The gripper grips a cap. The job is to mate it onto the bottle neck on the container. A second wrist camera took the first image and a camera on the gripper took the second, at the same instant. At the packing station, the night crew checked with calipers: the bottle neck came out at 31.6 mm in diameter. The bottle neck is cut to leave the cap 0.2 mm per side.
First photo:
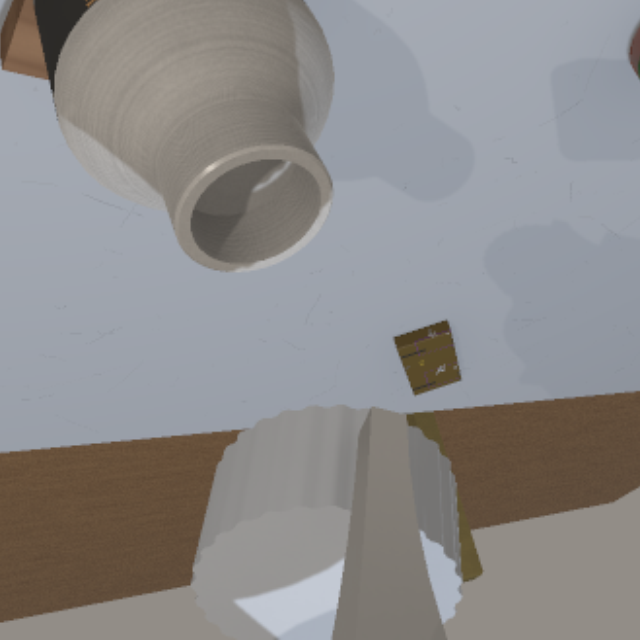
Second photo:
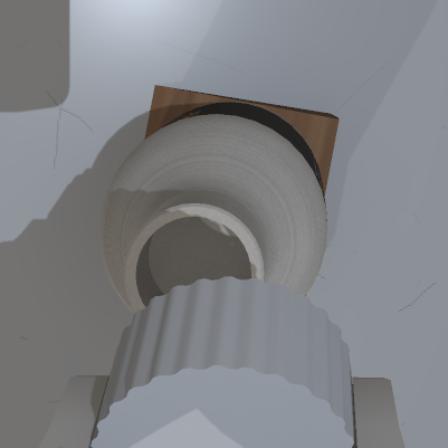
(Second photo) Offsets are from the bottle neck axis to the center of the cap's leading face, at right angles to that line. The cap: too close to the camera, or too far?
Too close
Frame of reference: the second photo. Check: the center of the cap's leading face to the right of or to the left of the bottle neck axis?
Right
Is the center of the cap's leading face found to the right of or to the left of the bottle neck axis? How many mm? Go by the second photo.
13 mm right
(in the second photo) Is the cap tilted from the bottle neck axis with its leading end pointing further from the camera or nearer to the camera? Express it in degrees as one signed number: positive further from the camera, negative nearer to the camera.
-25
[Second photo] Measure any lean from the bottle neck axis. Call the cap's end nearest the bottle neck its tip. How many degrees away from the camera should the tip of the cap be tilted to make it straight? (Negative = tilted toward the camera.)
25°
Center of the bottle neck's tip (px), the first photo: (258, 213)
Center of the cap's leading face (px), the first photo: (336, 488)
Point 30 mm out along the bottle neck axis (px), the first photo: (309, 325)
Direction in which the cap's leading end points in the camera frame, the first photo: [-0.01, -0.52, 0.85]
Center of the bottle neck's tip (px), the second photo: (193, 274)
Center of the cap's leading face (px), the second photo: (234, 367)
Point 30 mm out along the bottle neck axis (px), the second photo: (172, 320)
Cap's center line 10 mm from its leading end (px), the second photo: (228, 420)
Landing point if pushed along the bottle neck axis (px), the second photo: (253, 273)
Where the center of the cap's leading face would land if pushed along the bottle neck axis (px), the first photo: (243, 265)
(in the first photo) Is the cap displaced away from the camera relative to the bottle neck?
Yes
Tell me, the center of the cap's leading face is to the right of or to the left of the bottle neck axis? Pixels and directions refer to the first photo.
Left
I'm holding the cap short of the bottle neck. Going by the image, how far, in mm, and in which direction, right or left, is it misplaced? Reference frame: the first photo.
6 mm, left
